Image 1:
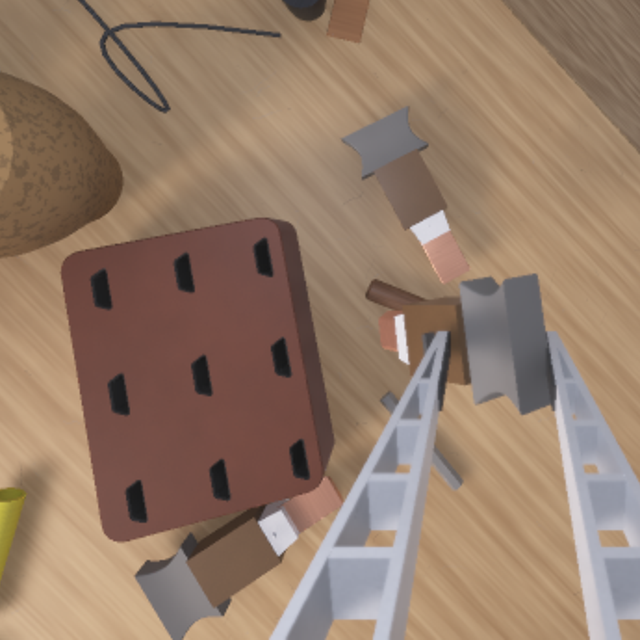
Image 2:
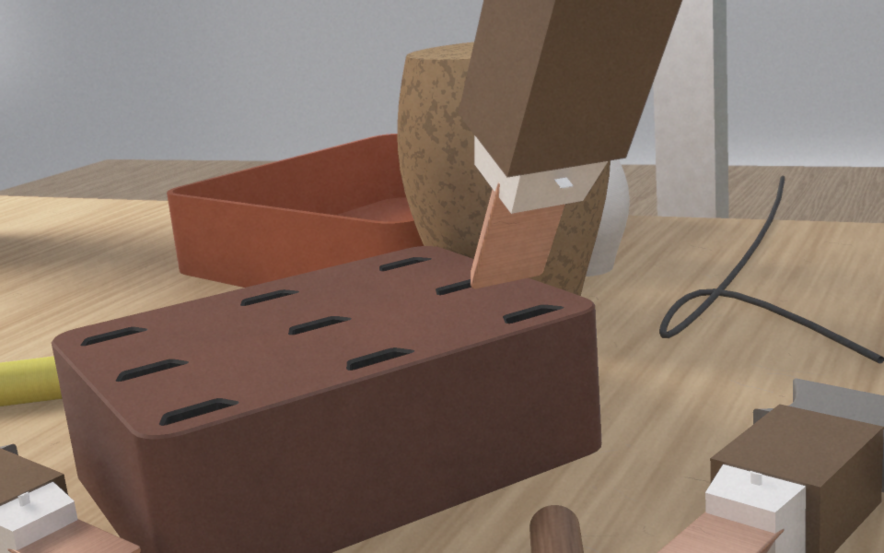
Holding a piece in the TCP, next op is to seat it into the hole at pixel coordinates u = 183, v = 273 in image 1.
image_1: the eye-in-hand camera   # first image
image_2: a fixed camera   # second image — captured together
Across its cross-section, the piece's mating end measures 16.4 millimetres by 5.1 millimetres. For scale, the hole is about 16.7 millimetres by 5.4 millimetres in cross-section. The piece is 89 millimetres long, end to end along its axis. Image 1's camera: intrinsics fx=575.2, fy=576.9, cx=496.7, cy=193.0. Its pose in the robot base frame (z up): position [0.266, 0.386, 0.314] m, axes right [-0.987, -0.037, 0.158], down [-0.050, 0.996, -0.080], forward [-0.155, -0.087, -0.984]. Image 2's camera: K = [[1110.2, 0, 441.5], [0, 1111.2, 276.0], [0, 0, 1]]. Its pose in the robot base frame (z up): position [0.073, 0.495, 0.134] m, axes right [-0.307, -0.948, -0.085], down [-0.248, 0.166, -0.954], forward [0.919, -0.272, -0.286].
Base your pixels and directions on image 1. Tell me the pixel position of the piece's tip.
[385, 331]
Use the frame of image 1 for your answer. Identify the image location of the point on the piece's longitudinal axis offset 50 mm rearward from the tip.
[453, 336]
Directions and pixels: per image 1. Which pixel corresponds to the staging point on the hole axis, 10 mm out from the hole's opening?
[174, 275]
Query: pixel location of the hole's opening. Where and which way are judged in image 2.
[460, 285]
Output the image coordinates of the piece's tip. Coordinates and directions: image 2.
[501, 273]
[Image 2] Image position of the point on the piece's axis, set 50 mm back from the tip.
[564, 57]
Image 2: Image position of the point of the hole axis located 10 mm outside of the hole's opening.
[457, 252]
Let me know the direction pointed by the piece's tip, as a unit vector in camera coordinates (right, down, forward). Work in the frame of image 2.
[-0.18, 0.73, 0.66]
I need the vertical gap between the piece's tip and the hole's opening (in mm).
29.8 mm
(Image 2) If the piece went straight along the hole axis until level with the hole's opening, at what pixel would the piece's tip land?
[512, 412]
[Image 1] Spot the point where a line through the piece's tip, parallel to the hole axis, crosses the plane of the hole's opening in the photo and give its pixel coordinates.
[387, 321]
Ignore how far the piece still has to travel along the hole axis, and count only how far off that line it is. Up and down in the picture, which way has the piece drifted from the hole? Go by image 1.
Down
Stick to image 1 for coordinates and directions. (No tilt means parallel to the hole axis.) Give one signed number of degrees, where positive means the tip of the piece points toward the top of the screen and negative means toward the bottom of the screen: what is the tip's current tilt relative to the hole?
-5
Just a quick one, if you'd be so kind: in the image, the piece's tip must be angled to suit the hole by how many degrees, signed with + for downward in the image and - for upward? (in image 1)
-5°
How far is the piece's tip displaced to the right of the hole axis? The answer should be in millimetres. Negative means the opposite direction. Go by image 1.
88.3
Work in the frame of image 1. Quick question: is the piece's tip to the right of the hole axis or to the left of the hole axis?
right
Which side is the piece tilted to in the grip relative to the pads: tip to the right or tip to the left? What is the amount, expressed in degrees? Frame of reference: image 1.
left, 38°
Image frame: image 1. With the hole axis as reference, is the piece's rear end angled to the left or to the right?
right
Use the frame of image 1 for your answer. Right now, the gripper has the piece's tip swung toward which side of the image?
Left
